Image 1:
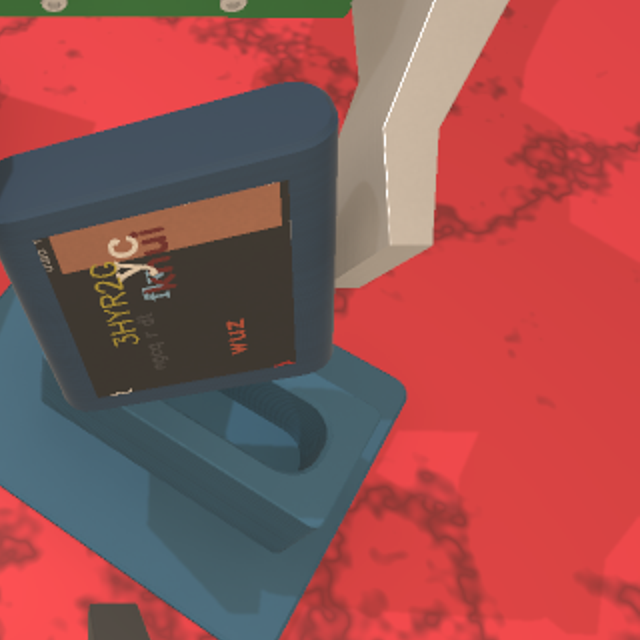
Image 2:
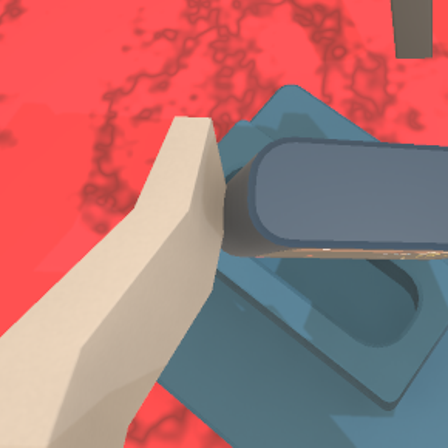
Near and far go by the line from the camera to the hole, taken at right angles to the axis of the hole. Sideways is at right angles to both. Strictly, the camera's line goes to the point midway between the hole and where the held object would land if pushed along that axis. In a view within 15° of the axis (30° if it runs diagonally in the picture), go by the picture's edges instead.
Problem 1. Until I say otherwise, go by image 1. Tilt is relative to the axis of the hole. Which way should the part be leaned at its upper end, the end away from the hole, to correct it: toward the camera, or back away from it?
Toward the camera
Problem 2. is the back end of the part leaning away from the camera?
yes
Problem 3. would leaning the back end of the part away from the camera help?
no
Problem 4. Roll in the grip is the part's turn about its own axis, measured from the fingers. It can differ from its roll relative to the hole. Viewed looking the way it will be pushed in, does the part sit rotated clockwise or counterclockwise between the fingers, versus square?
counterclockwise
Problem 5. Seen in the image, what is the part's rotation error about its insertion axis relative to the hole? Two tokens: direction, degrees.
anticlockwise 38
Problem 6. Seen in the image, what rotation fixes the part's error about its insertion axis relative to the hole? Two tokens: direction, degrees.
clockwise 38
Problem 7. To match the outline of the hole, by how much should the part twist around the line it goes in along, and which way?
Clockwise, 38°.
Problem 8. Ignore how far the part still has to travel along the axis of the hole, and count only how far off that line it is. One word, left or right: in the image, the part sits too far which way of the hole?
left
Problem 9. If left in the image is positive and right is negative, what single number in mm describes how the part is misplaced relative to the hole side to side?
+4.3 mm
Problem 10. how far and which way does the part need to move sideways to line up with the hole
4.3 mm right
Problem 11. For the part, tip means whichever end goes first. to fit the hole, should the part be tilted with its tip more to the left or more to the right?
left
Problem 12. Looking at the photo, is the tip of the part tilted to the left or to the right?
To the right.
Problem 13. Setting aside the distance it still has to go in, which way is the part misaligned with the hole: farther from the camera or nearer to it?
Nearer
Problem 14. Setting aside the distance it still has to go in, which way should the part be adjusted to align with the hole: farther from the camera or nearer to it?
Farther
